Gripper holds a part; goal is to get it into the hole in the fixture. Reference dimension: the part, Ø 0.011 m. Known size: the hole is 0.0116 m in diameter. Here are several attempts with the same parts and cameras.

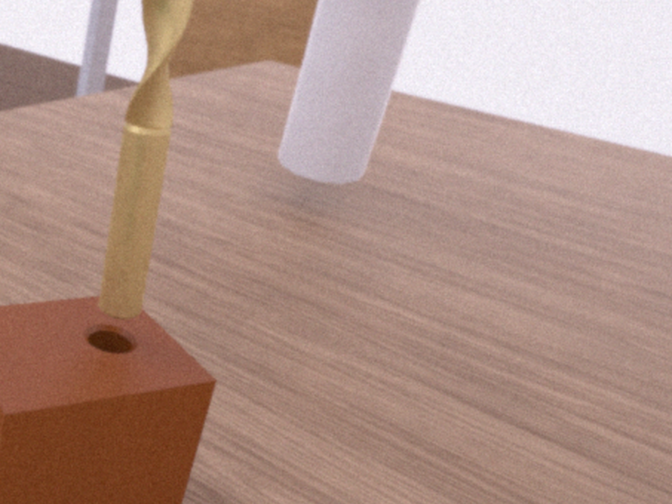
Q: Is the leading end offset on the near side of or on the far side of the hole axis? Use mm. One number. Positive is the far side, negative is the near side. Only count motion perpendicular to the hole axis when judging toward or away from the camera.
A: 1.6
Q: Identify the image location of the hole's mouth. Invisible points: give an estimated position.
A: (110, 338)
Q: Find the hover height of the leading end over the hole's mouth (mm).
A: 7.7 mm

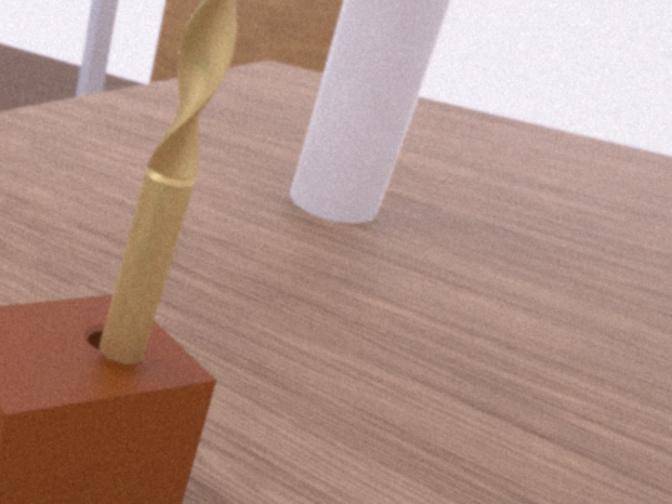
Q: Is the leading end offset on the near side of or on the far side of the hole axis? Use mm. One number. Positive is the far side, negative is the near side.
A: -7.7
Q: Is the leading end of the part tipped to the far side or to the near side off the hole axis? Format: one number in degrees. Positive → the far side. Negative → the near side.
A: 1.8
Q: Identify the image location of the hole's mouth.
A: (110, 338)
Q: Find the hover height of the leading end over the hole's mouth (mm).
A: 0.8 mm

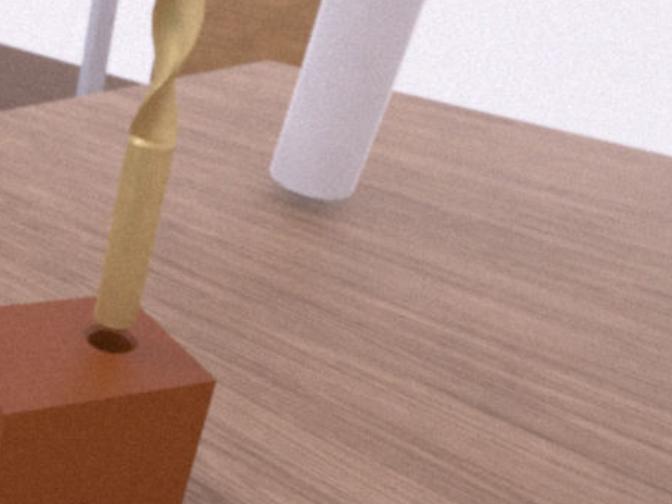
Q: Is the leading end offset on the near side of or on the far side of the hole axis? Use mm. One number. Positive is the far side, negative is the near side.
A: 0.0
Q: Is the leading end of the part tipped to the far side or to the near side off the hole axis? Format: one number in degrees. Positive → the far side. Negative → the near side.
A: 0.0
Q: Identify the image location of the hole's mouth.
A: (110, 338)
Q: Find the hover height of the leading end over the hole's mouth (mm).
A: 5.1 mm

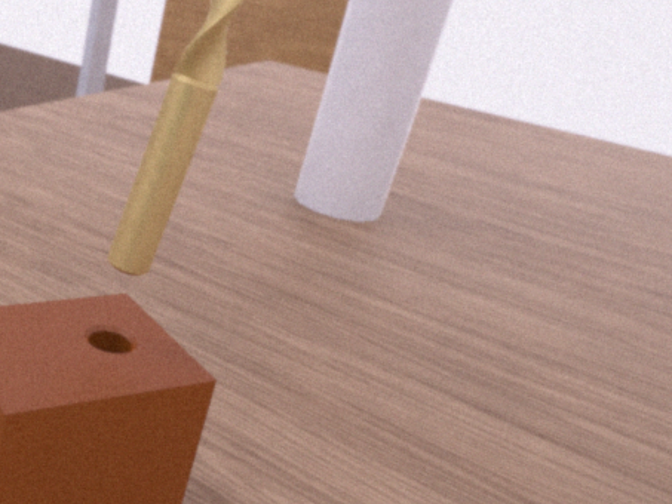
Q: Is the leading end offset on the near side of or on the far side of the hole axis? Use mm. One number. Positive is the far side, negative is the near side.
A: 3.1
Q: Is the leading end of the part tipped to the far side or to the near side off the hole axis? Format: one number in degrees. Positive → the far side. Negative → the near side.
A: -2.9
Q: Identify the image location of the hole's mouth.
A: (110, 338)
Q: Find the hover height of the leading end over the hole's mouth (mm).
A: 19.5 mm

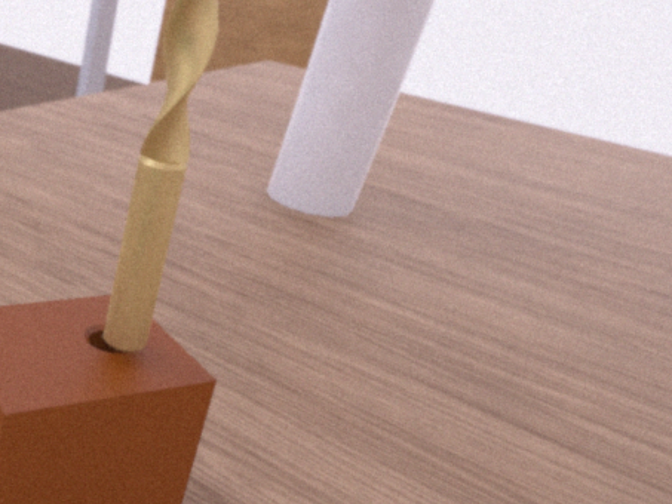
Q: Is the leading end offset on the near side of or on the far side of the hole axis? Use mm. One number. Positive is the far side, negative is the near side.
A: -3.8
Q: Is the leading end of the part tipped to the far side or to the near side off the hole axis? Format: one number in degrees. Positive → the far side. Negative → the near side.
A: 0.0
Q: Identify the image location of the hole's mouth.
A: (110, 338)
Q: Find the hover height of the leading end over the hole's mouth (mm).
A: 2.0 mm
